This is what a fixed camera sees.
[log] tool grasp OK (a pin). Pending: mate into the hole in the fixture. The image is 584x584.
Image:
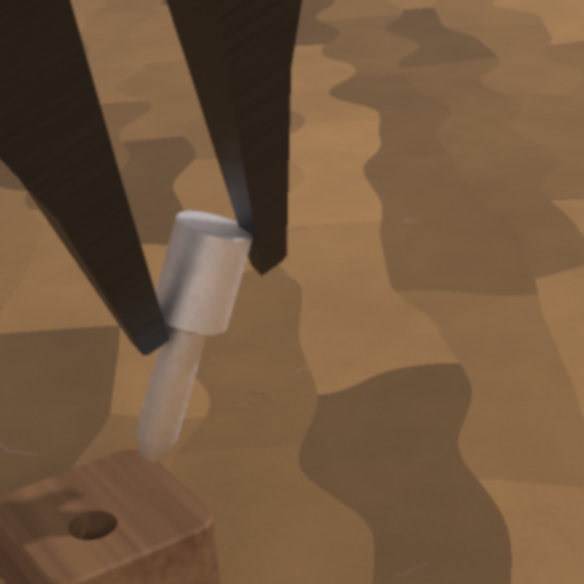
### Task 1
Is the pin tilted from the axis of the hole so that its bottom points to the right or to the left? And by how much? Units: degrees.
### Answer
left, 21°
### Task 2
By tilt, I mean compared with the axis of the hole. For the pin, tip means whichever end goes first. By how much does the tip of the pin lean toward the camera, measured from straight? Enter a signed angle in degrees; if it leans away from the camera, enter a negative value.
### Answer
6°
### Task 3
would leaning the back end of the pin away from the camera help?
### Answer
no
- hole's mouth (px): [92, 525]
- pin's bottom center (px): [150, 456]
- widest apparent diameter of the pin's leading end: 21 px
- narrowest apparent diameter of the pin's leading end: 9 px
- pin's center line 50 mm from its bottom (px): [214, 227]
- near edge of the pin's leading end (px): [151, 461]
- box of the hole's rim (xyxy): [68, 510, 117, 540]
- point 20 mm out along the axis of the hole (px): [80, 443]
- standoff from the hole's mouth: 14 mm
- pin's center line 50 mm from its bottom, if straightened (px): [123, 232]
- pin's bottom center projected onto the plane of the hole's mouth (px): [157, 514]
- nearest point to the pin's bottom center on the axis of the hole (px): [84, 467]
